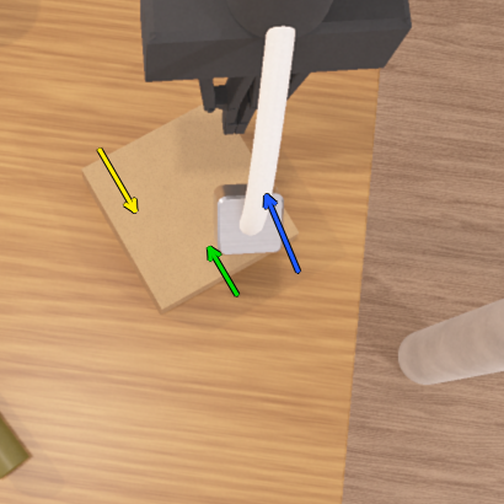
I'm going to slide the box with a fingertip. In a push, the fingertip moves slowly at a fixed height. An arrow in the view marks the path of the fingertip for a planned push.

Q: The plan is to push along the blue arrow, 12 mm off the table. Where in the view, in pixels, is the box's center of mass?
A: [188, 205]

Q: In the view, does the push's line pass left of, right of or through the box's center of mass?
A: Right of it

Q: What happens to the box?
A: It slides, and turns counterclockwise by about 25° (seen from above).
